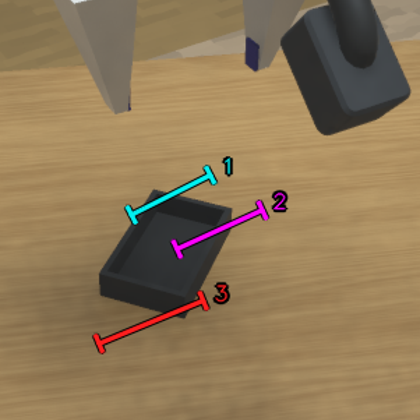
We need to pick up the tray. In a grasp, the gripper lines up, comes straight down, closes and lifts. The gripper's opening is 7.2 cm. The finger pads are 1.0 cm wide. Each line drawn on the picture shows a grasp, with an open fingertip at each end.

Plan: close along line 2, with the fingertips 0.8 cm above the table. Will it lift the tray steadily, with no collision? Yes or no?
Yes
